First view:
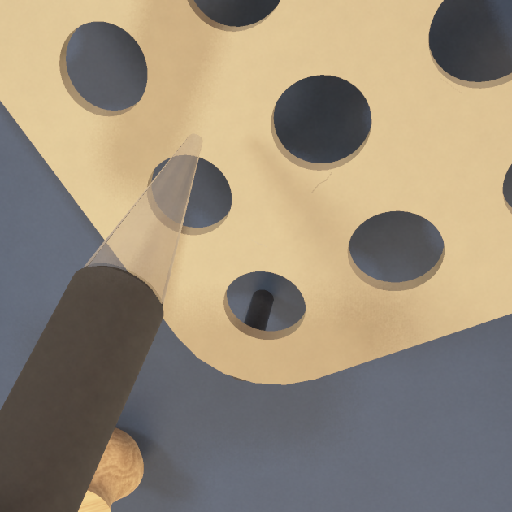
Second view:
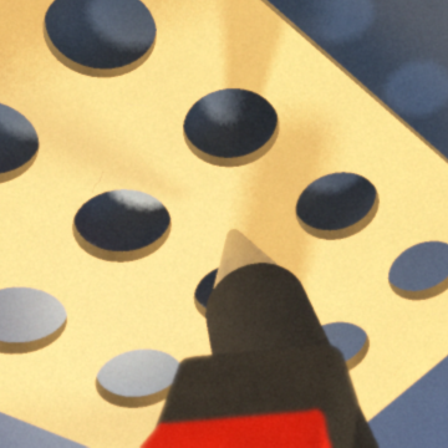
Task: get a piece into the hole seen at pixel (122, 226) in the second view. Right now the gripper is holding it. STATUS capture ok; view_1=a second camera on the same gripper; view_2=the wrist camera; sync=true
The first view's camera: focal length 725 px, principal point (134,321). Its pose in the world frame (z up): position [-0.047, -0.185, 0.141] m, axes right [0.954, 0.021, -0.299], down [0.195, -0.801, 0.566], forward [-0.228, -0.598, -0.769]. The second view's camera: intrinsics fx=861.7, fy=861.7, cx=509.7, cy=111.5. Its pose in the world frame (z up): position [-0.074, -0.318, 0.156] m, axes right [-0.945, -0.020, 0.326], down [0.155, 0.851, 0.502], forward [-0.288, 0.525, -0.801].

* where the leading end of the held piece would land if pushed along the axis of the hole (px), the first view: (209,117)
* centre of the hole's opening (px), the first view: (320,124)
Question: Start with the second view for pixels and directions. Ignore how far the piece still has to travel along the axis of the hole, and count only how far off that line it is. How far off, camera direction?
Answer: 3.8 mm too close to the camera.
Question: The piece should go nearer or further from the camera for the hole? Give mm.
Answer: Further, 3.8 mm.
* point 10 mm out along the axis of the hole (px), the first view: (313,149)
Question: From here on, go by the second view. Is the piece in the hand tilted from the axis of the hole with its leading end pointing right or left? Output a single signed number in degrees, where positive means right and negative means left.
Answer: -2
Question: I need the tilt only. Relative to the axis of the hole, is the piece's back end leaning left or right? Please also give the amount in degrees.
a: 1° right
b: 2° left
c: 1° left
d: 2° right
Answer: d
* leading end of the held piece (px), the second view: (233,235)
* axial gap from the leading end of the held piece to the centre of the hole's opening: 9.5 mm
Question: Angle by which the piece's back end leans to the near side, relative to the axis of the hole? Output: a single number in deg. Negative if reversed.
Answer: 20
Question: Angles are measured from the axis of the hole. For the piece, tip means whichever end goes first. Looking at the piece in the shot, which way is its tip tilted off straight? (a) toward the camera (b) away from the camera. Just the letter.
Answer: b
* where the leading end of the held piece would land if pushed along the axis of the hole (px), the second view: (229,201)
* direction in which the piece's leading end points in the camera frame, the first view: [0.36, -0.78, 0.51]
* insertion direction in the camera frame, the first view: [0.30, -0.57, 0.77]
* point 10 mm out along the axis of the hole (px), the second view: (120,265)
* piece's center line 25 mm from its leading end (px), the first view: (134,264)
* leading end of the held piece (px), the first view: (195,140)
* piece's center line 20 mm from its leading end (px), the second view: (247,279)
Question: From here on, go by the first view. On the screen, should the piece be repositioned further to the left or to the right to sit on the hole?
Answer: It should be repositioned further to the right.
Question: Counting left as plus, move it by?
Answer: -16.1 mm
